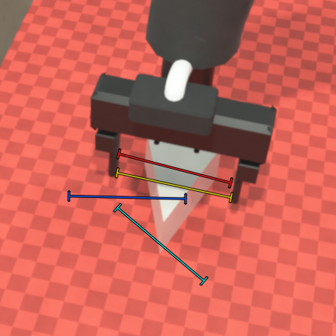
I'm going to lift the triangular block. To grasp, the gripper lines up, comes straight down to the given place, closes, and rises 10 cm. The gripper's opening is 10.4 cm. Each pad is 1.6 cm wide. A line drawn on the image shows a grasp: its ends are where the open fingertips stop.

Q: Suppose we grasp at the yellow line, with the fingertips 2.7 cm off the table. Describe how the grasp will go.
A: It's held firmly, and lifts cleanly.
